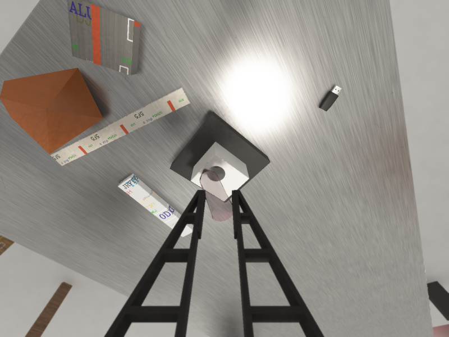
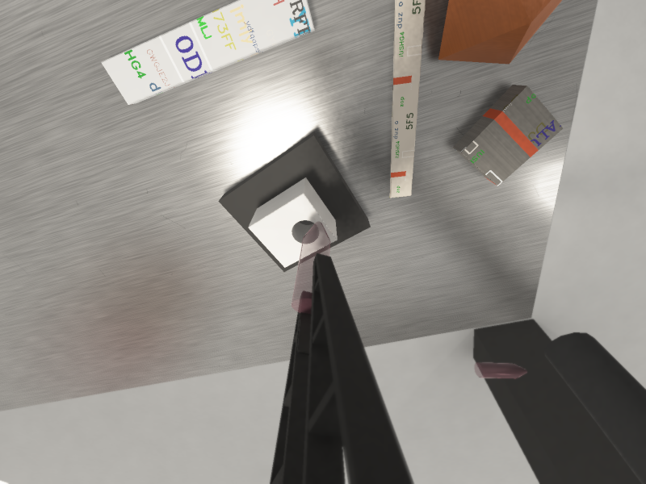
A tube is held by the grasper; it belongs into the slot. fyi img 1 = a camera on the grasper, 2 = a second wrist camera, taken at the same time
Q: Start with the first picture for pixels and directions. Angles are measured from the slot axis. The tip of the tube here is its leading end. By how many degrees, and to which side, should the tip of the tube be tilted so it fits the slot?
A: 16° to the right
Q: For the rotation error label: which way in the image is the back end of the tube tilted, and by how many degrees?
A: Right, 16°
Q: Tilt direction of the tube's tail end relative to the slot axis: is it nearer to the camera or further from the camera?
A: nearer
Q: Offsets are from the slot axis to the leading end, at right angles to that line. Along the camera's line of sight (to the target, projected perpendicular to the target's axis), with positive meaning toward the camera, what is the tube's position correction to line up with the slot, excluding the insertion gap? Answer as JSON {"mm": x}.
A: {"mm": -5.4}
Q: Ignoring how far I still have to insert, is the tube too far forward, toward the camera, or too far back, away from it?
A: It's too far forward.
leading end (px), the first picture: [205, 170]
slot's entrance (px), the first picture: [216, 173]
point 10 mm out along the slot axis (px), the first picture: [215, 179]
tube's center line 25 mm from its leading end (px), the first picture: [211, 184]
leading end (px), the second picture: [318, 223]
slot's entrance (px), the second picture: [305, 232]
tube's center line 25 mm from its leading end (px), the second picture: [315, 252]
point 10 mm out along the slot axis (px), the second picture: [304, 240]
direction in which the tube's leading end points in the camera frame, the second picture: [0.08, -0.75, 0.65]
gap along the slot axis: 3.0 mm
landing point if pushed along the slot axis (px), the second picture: [318, 221]
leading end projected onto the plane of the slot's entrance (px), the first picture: [205, 168]
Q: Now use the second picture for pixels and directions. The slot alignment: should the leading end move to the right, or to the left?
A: left
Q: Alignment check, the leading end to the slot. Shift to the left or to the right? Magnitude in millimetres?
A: left, 8.8 mm
